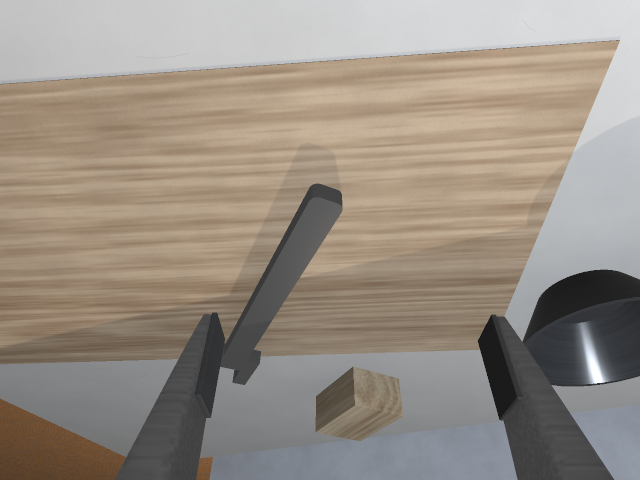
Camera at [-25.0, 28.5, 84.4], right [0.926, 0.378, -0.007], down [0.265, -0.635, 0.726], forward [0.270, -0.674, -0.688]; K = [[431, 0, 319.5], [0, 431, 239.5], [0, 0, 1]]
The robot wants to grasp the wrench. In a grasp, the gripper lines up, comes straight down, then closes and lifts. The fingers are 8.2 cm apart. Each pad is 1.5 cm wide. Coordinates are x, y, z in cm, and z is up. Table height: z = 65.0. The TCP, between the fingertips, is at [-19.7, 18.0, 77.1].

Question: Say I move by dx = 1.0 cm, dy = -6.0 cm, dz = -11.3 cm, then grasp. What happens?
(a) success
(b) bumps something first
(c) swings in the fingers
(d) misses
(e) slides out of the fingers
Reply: c

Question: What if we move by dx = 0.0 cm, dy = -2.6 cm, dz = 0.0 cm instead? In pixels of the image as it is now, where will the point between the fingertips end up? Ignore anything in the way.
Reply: [320, 363]

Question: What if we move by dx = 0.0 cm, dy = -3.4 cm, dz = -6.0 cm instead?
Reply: [315, 250]

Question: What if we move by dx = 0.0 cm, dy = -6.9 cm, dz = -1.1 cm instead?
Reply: [283, 383]

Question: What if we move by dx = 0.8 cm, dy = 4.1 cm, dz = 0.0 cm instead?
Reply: [450, 252]

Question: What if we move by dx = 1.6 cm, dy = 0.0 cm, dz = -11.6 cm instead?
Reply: [370, 135]

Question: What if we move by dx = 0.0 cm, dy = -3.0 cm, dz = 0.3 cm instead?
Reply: [317, 375]

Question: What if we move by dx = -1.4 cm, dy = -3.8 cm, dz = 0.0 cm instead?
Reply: [272, 370]

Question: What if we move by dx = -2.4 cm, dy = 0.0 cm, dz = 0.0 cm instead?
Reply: [280, 309]
